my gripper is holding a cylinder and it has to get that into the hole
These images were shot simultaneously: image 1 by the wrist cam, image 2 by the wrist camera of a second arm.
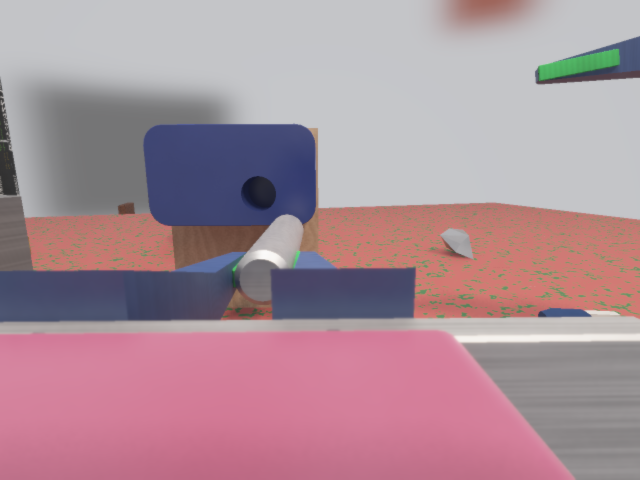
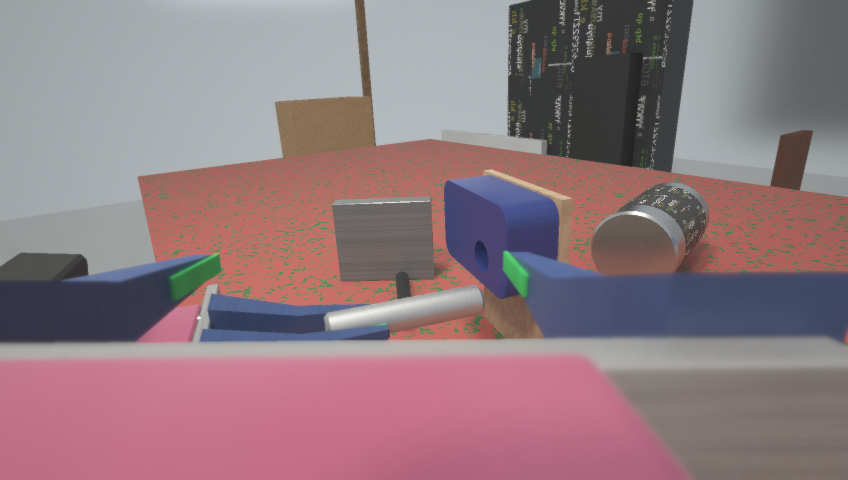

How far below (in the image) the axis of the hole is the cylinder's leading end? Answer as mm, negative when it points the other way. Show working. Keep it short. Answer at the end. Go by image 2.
Tip at (480, 298), hole at (481, 256)
Gap along the axis ≈ 8.0 mm
Pushed straight in, it lands at (493, 296)
Its miss has a component of 41.3 px toward the bottom of the picture
Scale that way ≈ 1.83 px/mm
Offset = 41.3 / 1.83 = 22.6 mm
Final answer: 22.6
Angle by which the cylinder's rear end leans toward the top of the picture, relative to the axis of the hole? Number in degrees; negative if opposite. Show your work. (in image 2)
Tip at (480, 298)
50 mm back along its center line: (389, 317)
If it were straight, that would be at (389, 316)
The difference has a component of 0.2 px toward the bottom of the picture
At about 1.99 px/mm, that's 0.2 / 1.99 = 0.1 mm
Its rear end leans asin(0.1 / 50) = 0° that way
Final answer: 0
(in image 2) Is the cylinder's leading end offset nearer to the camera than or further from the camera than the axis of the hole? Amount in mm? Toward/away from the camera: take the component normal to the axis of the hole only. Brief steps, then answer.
Tip at (480, 298), hole at (481, 256)
Gap along the axis ≈ 8.0 mm
Pushed straight in, it lands at (493, 296)
Its miss has a component of 4.3 px nearer to the camera
Scale that way ≈ 0.73 px/mm
Offset = 4.3 / 0.73 = 5.9 mm
Final answer: nearer, 5.9 mm
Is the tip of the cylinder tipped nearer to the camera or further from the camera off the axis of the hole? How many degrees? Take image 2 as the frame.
0 degrees
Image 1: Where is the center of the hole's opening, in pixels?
(258, 193)
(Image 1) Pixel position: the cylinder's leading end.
(287, 230)
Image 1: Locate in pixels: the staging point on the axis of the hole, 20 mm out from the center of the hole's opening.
(251, 196)
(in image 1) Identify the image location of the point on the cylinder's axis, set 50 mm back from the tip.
(275, 253)
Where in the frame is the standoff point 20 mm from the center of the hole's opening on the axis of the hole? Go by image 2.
(447, 262)
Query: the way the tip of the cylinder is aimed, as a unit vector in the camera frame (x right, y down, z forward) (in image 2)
[0.95, -0.15, 0.27]
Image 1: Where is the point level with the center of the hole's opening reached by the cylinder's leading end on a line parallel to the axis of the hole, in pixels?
(288, 227)
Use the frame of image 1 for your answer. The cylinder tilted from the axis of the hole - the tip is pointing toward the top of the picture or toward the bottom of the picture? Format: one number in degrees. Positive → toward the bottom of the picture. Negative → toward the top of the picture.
0
